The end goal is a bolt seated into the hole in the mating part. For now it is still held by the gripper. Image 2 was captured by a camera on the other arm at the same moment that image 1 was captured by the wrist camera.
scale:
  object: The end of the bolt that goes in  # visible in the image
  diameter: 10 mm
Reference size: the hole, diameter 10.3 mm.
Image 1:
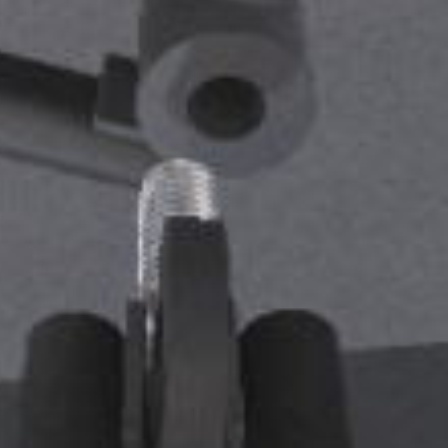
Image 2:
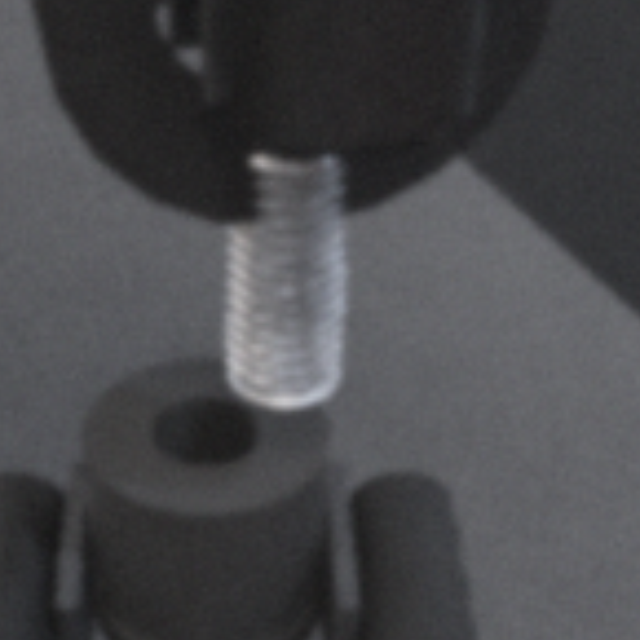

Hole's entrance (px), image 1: (226, 109)
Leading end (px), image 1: (180, 188)
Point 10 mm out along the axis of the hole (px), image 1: (229, 155)
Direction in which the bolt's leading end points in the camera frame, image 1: [0.00, -0.65, 0.76]
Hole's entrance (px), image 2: (206, 431)
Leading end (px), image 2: (283, 375)
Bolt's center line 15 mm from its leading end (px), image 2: (288, 227)
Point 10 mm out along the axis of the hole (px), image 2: (205, 344)
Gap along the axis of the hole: 9.7 mm
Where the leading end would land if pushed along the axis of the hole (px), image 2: (281, 460)
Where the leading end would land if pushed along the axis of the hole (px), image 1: (179, 143)
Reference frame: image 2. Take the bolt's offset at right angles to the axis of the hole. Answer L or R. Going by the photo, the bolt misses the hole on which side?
R
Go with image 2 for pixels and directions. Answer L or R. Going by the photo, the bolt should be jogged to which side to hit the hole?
L
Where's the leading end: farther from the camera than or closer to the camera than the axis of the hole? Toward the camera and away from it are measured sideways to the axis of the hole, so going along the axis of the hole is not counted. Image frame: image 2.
Closer
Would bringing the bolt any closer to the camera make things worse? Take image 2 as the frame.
Yes
